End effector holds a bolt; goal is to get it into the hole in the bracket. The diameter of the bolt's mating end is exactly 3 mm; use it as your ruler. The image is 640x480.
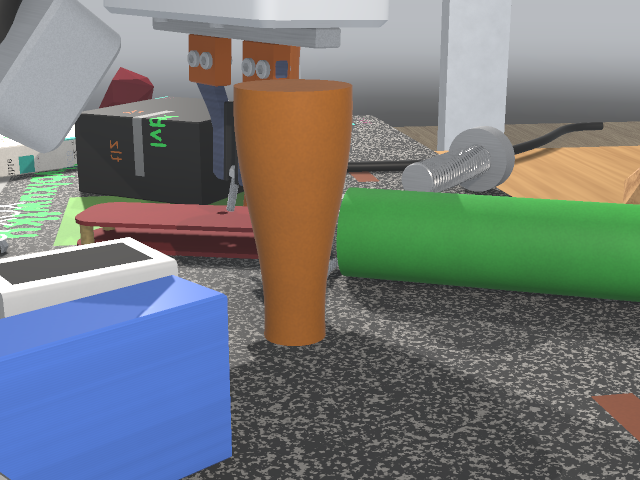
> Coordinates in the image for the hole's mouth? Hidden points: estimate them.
(222, 212)
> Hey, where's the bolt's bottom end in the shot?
(230, 209)
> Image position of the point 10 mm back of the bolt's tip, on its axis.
(234, 185)
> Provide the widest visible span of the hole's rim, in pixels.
11 px
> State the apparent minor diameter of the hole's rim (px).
3 px
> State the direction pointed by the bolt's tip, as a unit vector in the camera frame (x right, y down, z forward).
[-0.19, 0.84, 0.52]
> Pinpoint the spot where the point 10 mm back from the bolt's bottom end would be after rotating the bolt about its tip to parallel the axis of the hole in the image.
(229, 182)
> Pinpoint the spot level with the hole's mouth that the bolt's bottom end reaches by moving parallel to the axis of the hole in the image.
(230, 227)
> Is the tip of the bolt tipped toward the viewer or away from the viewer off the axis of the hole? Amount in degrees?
Can't tell exactly from this view: probably between 12° away and 43° away. I'd look again from closer, or from another side.
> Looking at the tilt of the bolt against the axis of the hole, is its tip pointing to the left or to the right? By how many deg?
left, 10°
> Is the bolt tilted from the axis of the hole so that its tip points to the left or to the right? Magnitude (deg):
left, 10°
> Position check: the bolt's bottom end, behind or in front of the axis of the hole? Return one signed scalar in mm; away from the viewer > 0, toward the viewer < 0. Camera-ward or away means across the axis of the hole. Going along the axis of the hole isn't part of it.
-22.0
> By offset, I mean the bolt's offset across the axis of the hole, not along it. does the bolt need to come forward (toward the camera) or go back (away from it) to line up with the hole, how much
back, 22.0 mm
